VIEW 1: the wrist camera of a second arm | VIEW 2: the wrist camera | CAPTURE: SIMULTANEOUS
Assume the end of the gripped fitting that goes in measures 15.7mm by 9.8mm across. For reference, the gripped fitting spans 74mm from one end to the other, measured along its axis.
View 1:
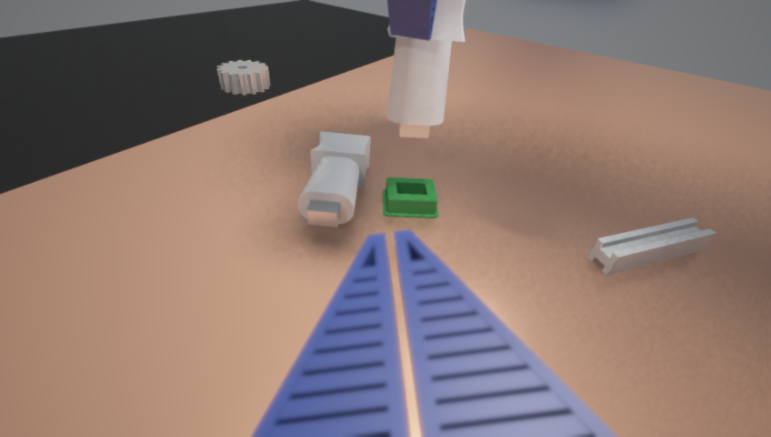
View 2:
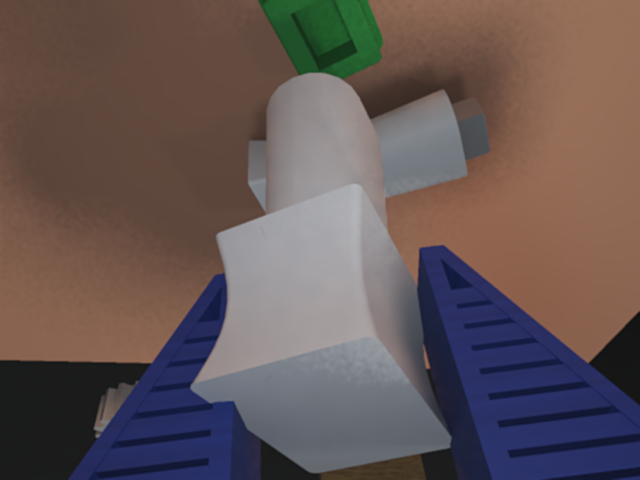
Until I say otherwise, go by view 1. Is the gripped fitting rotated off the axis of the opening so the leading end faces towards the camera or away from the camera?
towards

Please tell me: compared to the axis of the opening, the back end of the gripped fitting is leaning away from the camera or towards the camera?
away

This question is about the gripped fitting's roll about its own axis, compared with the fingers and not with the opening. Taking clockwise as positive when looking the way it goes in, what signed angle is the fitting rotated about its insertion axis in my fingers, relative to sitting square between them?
-20°

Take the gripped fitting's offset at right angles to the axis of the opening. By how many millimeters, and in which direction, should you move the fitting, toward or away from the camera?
4.2 mm toward the camera

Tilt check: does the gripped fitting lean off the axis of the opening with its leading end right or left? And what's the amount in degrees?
right, 1°
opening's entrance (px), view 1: [411, 188]
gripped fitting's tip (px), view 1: [413, 134]
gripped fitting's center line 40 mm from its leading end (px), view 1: [422, 55]
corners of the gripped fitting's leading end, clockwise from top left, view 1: [398, 130], [425, 131], [427, 138], [400, 136]
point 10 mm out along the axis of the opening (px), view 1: [413, 174]
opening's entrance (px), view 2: [325, 33]
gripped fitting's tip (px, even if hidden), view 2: [324, 111]
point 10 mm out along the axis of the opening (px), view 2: [328, 50]
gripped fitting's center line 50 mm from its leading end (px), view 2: [331, 280]
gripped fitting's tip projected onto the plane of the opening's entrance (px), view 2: [313, 49]
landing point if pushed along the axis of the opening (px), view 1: [406, 183]

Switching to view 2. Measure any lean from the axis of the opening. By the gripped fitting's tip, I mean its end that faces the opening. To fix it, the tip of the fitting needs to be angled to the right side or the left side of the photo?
It needs to be angled to the left side.

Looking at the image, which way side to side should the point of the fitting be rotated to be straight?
Left
